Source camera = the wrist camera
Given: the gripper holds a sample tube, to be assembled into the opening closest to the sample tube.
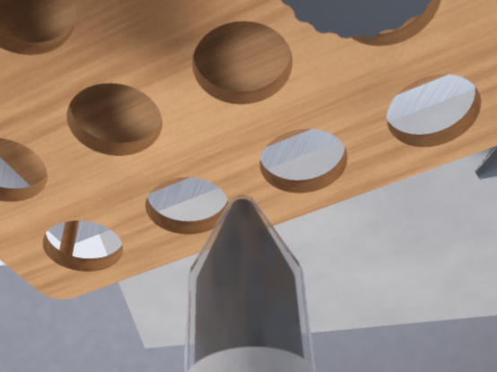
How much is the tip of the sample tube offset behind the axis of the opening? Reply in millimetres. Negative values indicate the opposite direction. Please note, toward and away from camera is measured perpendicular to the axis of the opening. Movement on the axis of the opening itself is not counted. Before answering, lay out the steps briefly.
Tip at (242, 203), opening at (242, 64)
Gap along the axis ≈ 39.5 mm
Pushed straight in, it lands at (237, 90)
Its miss has a component of 25.8 px away from the viewer
Scale that way ≈ 3.24 px/mm
Offset = 25.8 / 3.24 = 8.0 mm
=> 8.0
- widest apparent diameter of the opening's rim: 100 px
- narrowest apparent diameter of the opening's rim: 83 px
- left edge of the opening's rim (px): (192, 67)
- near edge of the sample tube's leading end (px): (241, 194)
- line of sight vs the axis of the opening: 35°
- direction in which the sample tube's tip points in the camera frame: [-0.03, -0.68, 0.73]
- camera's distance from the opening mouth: 16.8 cm
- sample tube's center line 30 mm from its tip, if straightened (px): (247, 325)
